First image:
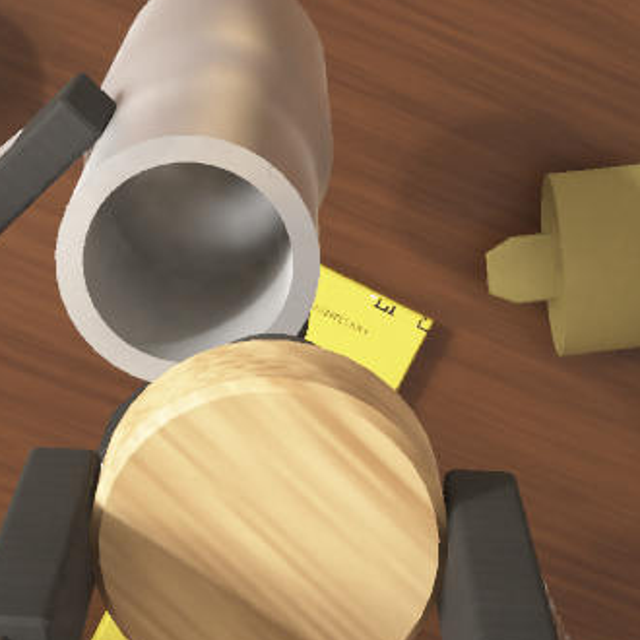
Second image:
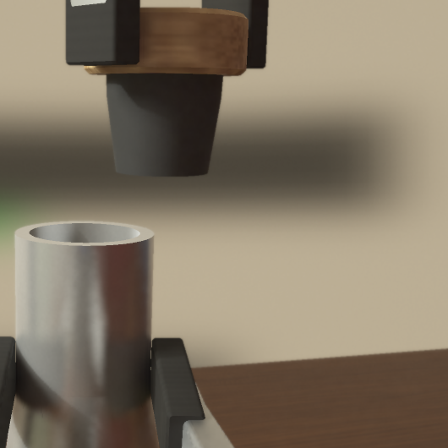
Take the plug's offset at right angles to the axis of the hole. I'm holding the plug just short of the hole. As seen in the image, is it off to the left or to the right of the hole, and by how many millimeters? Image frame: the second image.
To the right, 16.1 mm
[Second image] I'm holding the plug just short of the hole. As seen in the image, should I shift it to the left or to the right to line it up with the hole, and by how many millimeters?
To the left, 16.1 mm
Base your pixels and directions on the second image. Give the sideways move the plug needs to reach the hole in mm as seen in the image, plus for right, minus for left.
-16.1 mm
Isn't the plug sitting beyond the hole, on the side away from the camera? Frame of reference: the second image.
No
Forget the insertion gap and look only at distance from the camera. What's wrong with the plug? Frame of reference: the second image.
Too close to the camera.
